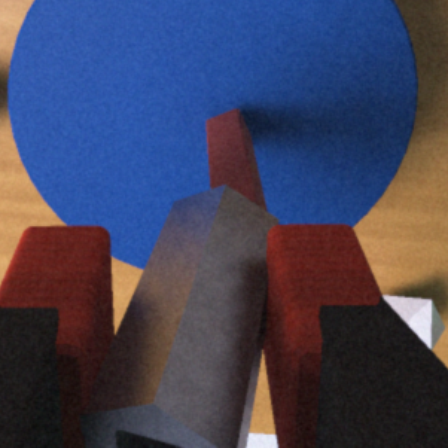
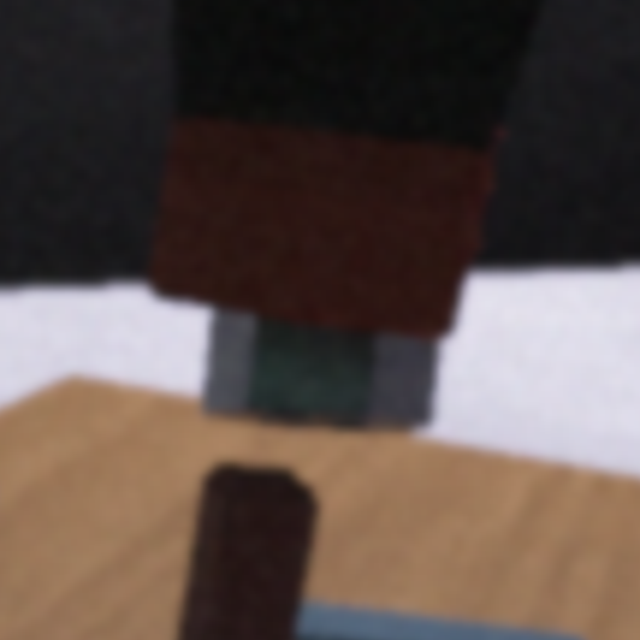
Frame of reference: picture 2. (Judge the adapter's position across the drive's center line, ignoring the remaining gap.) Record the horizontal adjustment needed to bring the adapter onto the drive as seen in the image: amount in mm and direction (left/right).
3 mm left
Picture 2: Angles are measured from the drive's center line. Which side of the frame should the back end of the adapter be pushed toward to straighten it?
Right
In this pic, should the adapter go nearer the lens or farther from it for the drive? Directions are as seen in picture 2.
Nearer
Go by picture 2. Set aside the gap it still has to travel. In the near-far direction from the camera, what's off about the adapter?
It's too far from the camera.
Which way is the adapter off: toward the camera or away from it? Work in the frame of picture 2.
Away from the camera, 2 mm.
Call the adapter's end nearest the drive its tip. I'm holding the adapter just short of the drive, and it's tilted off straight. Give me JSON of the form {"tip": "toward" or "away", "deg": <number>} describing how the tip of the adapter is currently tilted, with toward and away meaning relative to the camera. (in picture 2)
{"tip": "toward", "deg": 16}
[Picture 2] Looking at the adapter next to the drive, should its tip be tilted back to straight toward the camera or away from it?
Its tip should be tilted back away from the camera.
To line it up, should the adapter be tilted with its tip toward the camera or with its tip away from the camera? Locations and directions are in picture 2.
Tilt it 16° with its tip away from the camera.
